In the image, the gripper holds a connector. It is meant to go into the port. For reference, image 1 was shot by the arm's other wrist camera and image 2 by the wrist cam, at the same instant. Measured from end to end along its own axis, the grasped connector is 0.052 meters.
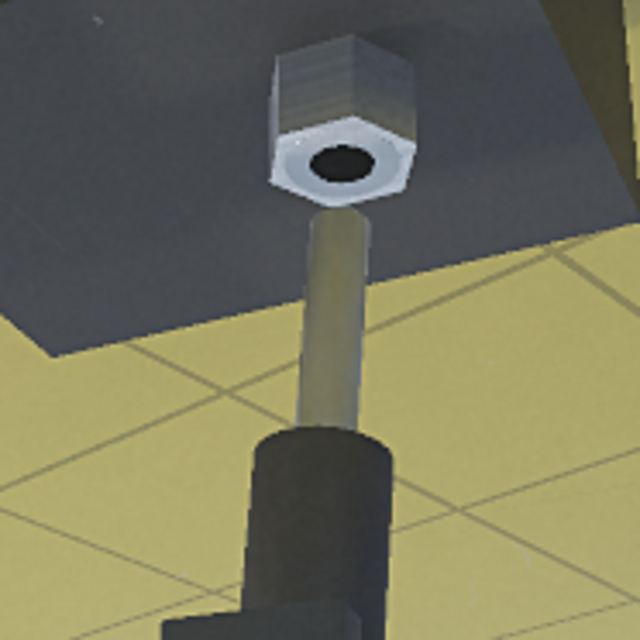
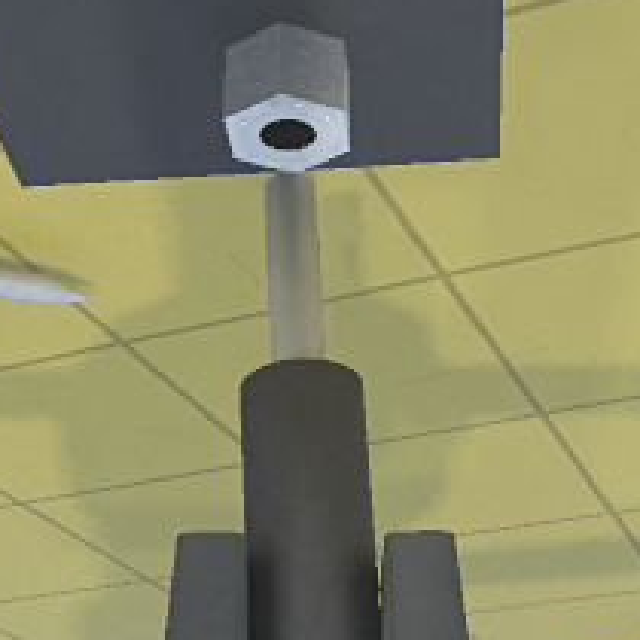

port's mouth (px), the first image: (342, 163)
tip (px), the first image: (340, 218)
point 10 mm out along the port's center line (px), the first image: (344, 293)
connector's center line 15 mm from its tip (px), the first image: (326, 417)
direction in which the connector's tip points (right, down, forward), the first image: [0.07, -0.92, 0.39]
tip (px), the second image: (288, 181)
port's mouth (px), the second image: (288, 135)
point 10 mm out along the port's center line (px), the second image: (288, 248)
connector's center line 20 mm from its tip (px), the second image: (302, 413)
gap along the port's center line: 4.3 mm
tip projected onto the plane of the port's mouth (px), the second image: (288, 133)
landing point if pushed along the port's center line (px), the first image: (339, 163)
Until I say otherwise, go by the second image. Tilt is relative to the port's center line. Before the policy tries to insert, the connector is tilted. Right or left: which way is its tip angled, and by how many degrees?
Left, 3 degrees
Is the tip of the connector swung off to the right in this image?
No.
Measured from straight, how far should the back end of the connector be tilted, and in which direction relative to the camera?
4°, away from the camera
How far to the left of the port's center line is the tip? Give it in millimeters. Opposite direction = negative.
-0.1
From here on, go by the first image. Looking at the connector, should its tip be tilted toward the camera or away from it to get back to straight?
toward
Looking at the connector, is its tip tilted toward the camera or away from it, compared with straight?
away
